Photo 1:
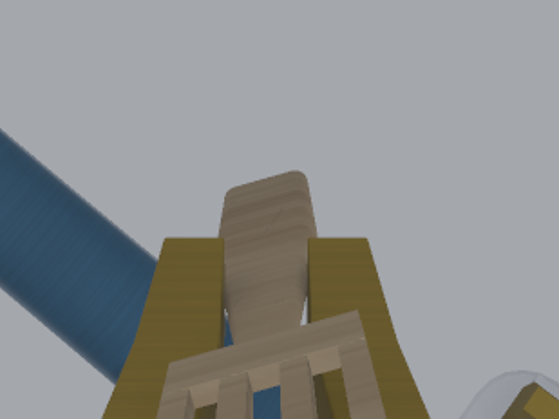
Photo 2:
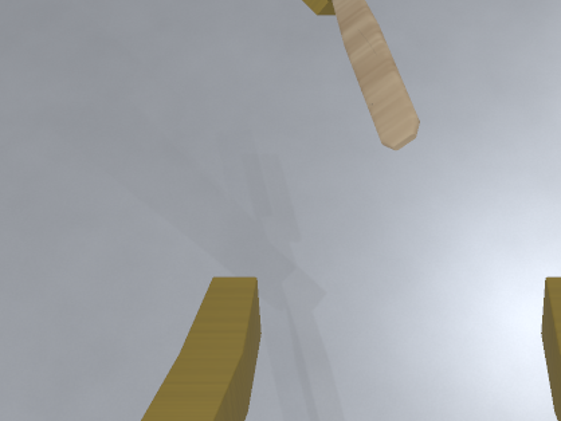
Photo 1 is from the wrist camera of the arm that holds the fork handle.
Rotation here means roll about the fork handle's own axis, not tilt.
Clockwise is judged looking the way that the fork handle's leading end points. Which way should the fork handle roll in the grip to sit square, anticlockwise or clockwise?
Clockwise
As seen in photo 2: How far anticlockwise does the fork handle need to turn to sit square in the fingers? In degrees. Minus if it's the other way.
16
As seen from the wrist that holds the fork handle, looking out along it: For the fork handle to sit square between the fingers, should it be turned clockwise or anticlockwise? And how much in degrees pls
16 degrees clockwise
